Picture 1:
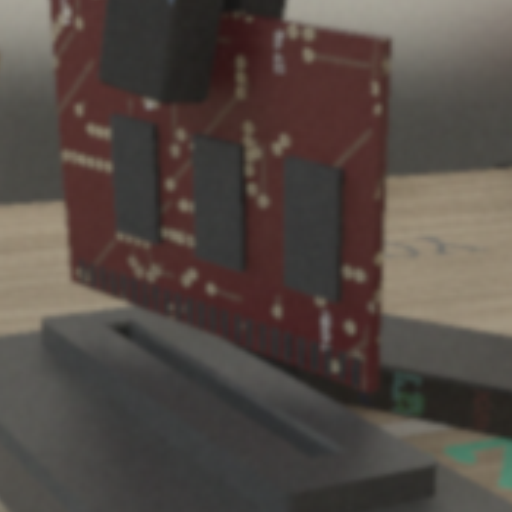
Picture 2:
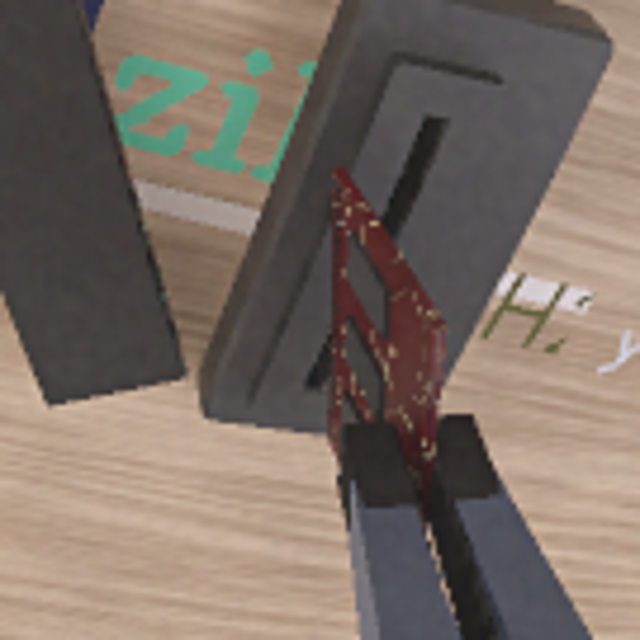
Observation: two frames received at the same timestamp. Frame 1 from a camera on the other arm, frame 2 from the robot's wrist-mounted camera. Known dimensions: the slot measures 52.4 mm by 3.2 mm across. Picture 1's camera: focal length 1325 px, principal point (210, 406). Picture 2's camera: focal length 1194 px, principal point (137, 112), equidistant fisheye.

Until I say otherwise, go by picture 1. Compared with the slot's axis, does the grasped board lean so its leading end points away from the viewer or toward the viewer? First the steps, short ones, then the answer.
If it were straight, the grasped board would be seen about 73° from end-on
It's seen about 66° from end-on
Its tail end leans 73 - 66 = 7° toward the viewer, so its leading end points away from the viewer
Answer: away
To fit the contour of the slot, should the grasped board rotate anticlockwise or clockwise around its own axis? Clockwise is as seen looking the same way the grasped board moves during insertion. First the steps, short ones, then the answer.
Across its leading end, its midline runs from (78, 282) to (370, 390)
Matched to the slot, that would run from (127, 268) to (315, 411)
So it's rolled about 18° anticlockwise
Answer: clockwise
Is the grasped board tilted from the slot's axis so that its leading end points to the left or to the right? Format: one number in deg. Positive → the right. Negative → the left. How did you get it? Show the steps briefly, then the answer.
Leading end at (210, 331)
20 mm back along its center line: (205, 172)
If it were straight, that would be at (211, 167)
The difference has a component of 5.0 px to the left
At about 8.56 px/mm, that's 5.0 / 8.56 = 0.6 mm
Its tail end leans asin(0.6 / 20) = 2° that way, so its leading end points to the right
Answer: 2
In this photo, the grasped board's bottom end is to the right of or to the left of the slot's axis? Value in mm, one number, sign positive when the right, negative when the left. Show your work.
Leading end at (210, 331), slot at (209, 378)
Gap along the axis ≈ 3.4 mm
Pushed straight in, it lands at (209, 357)
Its miss has a component of 0.7 px to the right
Scale that way ≈ 8.28 px/mm
Offset = 0.7 / 8.28 = 0.1 mm
Answer: 0.1
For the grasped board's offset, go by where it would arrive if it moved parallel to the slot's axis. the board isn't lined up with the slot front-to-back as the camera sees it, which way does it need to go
forward, toward the camera
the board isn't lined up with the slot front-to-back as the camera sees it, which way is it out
back, away from the camera
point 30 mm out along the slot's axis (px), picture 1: (210, 120)
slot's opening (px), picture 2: (371, 265)
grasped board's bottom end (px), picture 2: (335, 313)
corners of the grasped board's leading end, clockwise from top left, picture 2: (332, 171), (343, 169), (336, 433), (327, 435)
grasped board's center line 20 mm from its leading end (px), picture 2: (378, 395)
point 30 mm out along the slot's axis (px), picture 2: (419, 403)
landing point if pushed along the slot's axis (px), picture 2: (331, 299)
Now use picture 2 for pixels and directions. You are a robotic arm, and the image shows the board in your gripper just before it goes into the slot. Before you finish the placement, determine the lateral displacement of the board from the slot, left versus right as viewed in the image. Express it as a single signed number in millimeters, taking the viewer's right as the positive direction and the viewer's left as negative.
-7.4 mm
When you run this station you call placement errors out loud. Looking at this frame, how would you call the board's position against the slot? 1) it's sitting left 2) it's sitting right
1
